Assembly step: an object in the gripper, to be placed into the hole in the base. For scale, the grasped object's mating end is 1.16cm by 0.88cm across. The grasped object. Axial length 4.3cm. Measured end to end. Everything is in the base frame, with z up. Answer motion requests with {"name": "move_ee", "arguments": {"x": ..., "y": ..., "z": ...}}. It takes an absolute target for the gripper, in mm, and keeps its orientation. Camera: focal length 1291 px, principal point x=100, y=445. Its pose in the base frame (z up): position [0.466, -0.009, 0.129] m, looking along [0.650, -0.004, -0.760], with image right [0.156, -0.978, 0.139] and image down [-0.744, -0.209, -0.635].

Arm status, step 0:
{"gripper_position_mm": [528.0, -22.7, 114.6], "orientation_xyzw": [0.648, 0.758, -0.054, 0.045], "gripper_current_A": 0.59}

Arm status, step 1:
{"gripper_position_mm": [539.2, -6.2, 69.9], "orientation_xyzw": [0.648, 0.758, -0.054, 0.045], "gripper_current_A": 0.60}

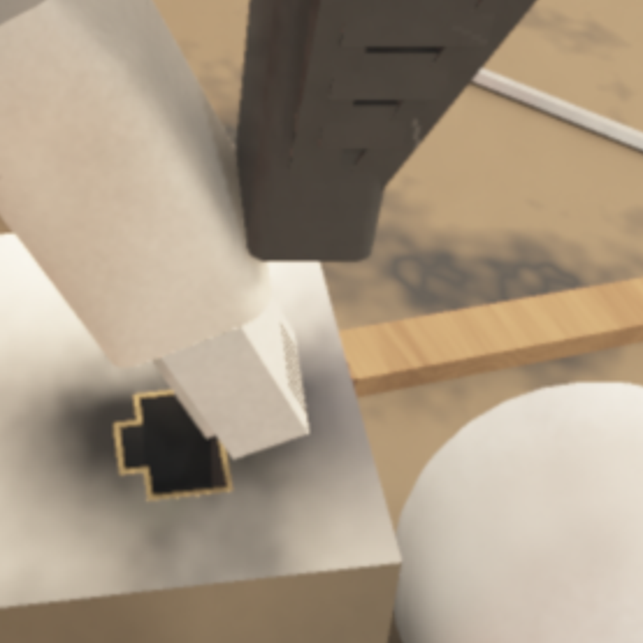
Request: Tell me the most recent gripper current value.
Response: 0.60 A

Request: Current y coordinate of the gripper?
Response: -6.2 mm
